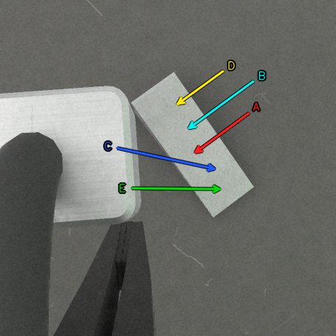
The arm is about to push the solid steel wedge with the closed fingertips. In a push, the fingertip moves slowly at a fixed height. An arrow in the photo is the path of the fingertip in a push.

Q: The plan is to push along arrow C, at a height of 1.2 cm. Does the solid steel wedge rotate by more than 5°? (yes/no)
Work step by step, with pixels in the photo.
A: The push goes from [117, 148] to [214, 168].
In the photo, it goes mostly right.
The center of mass is at [182, 132].
The push's line passes below the center of mass.
Pushing right, below the center of mass, turns it counterclockwise.
Answer: yes
